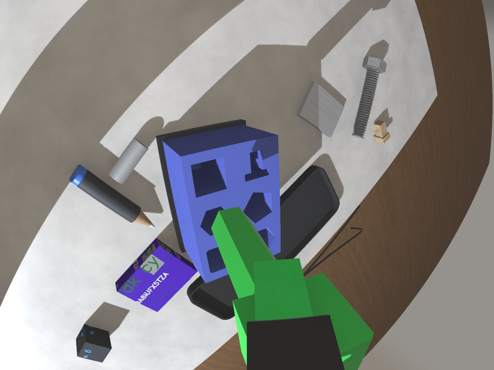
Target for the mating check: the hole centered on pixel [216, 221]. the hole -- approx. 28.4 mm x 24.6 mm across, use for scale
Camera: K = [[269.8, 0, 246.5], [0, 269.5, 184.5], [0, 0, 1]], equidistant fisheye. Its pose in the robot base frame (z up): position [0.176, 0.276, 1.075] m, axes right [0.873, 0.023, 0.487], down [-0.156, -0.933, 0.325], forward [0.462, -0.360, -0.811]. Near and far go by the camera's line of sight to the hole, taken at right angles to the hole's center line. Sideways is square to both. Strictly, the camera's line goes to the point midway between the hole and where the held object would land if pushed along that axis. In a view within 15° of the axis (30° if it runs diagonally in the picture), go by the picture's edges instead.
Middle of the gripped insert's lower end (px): [230, 223]
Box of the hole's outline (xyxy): [200, 206, 230, 235]
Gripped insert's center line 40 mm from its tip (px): [247, 257]
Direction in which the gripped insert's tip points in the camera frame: [-0.30, -0.36, 0.89]
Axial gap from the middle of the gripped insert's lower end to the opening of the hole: 35 mm
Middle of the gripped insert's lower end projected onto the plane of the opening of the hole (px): [211, 204]
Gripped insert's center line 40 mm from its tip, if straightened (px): [260, 253]

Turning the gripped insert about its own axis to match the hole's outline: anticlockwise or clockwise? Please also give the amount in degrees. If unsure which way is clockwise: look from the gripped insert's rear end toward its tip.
0°

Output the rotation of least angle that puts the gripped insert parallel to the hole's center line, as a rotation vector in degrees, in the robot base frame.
[0, 12, 0]

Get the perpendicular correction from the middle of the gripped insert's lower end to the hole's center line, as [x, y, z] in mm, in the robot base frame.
[3.5, -16.3, 0.0]

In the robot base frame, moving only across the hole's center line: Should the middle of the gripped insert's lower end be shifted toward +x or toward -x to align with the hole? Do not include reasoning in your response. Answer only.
+x

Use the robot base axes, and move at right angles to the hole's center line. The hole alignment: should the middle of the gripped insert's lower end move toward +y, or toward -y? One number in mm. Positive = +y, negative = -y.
-16

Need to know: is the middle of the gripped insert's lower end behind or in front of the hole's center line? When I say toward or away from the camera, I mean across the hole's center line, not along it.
In front

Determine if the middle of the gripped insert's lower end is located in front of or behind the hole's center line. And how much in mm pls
In front, 15 mm

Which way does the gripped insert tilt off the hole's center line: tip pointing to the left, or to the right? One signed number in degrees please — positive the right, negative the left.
10

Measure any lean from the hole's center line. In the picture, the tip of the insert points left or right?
right
